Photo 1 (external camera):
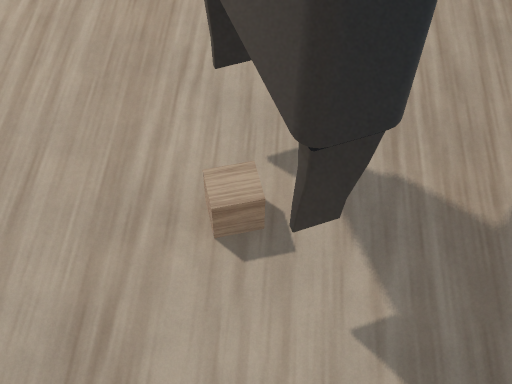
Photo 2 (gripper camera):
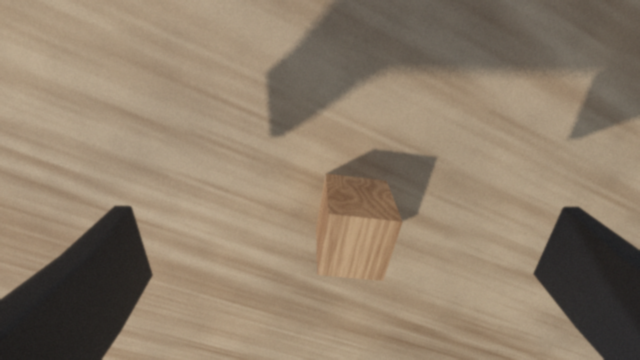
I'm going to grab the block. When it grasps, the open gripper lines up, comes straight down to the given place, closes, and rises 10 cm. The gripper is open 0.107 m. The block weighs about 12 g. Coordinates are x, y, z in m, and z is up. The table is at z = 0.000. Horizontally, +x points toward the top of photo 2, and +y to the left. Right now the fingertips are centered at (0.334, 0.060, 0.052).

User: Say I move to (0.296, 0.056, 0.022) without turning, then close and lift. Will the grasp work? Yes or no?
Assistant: Yes

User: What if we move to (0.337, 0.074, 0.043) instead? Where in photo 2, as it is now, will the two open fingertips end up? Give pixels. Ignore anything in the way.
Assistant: (101, 215) and (481, 215)

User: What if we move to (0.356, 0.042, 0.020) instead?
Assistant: (229, 120) and (566, 123)

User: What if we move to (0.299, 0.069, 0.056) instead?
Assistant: (135, 343) and (488, 339)
